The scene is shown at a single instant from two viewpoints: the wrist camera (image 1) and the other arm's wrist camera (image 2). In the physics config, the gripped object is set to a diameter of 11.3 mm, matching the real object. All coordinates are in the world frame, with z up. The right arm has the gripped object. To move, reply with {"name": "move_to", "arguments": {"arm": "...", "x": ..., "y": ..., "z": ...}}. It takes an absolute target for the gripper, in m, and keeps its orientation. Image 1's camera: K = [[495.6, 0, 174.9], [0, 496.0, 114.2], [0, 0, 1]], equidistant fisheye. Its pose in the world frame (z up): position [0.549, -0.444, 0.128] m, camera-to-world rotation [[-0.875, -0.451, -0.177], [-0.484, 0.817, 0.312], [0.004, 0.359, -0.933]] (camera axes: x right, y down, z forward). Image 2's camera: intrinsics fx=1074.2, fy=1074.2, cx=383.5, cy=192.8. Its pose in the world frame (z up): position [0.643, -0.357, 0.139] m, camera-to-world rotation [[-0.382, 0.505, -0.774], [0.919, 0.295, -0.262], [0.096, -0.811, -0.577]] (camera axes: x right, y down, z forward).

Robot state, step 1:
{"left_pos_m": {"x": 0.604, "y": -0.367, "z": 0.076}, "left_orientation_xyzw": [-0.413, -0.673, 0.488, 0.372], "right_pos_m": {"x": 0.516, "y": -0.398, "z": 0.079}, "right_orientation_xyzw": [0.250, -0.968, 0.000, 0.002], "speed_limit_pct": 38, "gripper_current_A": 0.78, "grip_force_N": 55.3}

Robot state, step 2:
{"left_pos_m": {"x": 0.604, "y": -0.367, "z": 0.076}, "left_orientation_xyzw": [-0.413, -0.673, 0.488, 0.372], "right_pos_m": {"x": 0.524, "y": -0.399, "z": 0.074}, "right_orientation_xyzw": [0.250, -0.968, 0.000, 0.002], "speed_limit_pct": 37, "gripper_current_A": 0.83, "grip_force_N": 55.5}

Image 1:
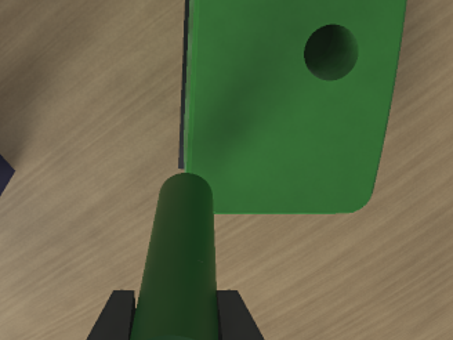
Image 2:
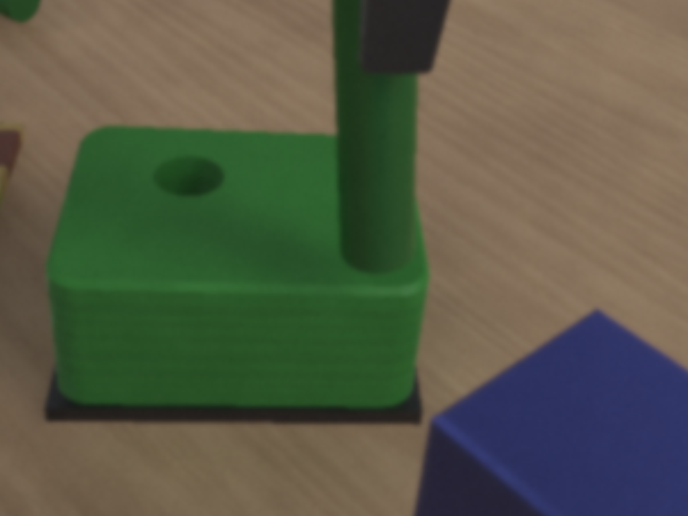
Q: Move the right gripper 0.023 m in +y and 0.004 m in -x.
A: {"name": "move_to", "arguments": {"arm": "right", "x": 0.520, "y": -0.376, "z": 0.074}}
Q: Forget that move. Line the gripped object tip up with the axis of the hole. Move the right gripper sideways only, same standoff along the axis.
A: {"name": "move_to", "arguments": {"arm": "right", "x": 0.511, "y": -0.439, "z": 0.074}}
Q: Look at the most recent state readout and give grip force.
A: 55.5 N
